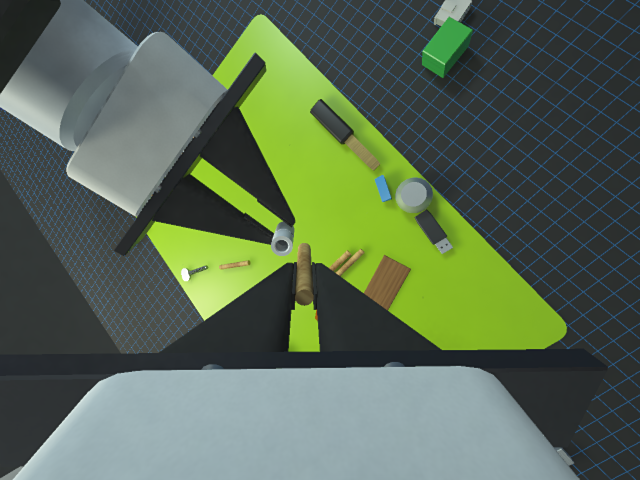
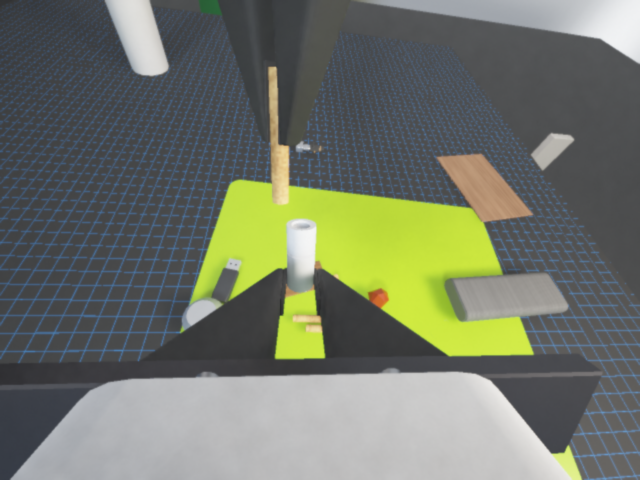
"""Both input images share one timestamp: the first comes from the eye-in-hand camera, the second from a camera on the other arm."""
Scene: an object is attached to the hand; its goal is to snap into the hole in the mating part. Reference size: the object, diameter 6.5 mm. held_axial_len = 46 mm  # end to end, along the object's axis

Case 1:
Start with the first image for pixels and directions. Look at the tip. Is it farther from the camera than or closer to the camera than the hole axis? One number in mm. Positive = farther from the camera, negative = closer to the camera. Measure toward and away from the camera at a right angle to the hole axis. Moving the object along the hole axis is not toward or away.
-2
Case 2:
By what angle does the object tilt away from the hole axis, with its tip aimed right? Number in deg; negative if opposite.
0
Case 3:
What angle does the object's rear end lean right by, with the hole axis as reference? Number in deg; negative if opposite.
0
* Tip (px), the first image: (304,248)
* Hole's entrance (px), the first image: (281,246)
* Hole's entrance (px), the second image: (301,224)
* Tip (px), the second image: (280,201)
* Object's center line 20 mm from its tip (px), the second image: (279,150)
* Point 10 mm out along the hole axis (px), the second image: (302,199)
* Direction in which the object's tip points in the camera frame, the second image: [-0.05, 0.89, 0.45]
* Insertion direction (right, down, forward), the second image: [-0.05, 0.89, 0.45]
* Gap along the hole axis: 6 mm
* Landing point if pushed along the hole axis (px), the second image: (280,216)
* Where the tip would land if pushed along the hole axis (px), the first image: (304,244)
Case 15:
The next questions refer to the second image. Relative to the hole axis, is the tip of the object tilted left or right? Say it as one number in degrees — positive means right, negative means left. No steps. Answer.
0
